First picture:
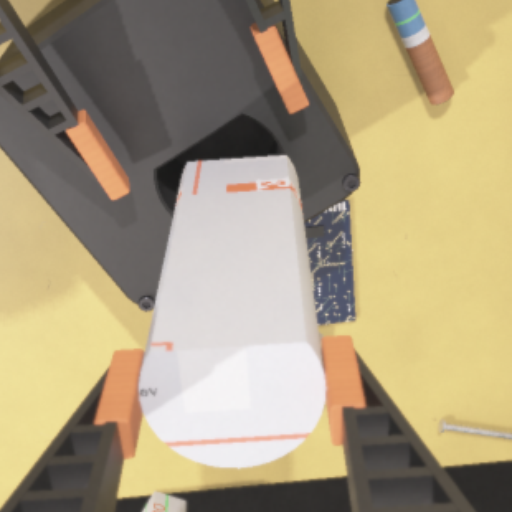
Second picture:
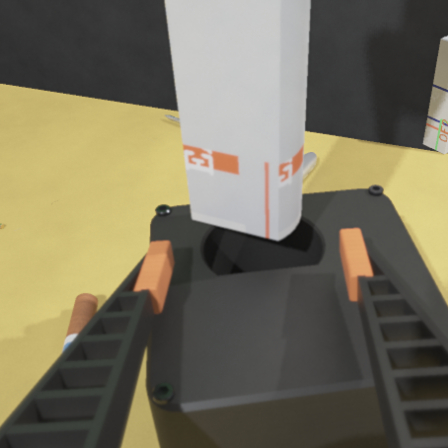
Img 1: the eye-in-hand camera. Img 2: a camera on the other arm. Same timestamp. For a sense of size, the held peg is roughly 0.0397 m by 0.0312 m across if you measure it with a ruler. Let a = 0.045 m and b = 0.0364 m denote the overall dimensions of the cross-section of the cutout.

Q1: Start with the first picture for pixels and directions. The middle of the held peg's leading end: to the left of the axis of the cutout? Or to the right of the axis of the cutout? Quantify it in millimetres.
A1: right, 6 mm
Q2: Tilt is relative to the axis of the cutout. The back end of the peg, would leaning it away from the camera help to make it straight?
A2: Yes
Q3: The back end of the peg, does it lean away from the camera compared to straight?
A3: No
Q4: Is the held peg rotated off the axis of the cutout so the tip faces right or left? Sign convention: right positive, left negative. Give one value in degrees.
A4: 2
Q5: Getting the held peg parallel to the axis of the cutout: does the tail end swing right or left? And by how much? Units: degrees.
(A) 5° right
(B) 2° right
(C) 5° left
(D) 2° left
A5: B
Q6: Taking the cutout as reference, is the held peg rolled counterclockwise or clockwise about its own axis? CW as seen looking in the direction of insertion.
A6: clockwise
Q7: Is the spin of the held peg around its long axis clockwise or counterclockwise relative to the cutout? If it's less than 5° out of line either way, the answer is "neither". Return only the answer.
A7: clockwise
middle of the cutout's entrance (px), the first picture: [221, 176]
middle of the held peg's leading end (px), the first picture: [239, 191]
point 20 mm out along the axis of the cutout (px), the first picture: [222, 200]
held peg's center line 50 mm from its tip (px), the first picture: [237, 252]
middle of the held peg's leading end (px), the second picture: [246, 210]
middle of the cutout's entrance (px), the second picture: [263, 244]
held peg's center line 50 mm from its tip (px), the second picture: [241, 84]
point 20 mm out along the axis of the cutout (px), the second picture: [261, 200]
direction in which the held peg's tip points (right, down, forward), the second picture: [-0.01, 0.73, 0.68]
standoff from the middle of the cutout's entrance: 14 mm
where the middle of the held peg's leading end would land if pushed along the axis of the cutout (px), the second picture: [248, 240]
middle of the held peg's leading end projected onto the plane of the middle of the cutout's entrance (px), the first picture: [238, 174]
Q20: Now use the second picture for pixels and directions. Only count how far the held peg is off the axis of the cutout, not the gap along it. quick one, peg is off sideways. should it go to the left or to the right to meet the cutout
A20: to the right
